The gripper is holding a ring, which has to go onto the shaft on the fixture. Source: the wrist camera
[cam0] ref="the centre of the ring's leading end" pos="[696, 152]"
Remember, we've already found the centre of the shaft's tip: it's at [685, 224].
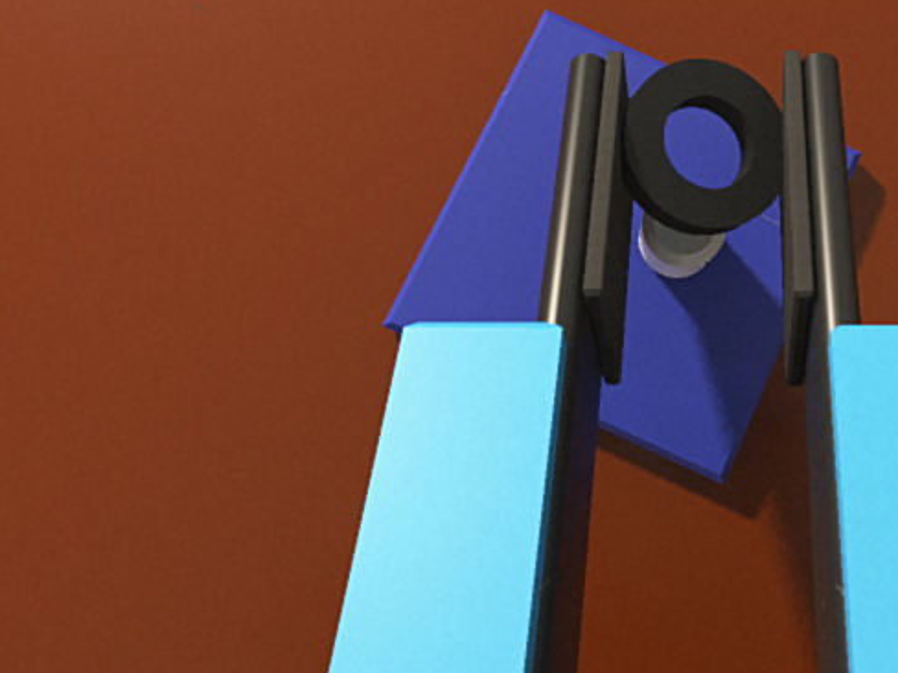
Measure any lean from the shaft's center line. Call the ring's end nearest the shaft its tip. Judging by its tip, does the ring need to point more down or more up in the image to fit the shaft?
up
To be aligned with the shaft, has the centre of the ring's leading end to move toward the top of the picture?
No
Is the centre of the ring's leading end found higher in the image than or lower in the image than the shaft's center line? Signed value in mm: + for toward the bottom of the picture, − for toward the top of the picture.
-7
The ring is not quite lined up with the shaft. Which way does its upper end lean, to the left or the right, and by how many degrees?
To the right, 14.8°
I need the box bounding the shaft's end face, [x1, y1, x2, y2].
[654, 193, 715, 254]
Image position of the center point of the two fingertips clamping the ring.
[705, 106]
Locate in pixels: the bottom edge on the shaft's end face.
[685, 254]
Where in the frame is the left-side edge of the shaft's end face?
[654, 223]
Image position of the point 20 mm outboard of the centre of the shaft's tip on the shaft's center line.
[698, 198]
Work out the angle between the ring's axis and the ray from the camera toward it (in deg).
25.6
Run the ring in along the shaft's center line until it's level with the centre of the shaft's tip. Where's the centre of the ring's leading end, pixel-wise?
[691, 165]
